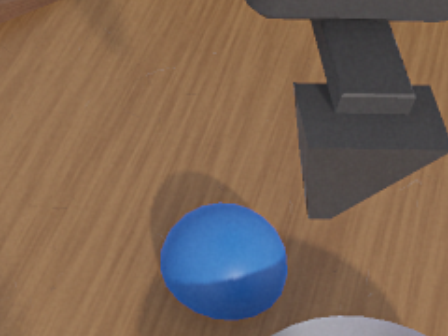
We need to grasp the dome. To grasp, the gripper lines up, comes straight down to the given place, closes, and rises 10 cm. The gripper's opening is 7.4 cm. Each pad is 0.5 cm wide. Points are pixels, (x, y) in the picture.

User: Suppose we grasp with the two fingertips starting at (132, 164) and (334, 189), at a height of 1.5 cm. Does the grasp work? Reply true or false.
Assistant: false
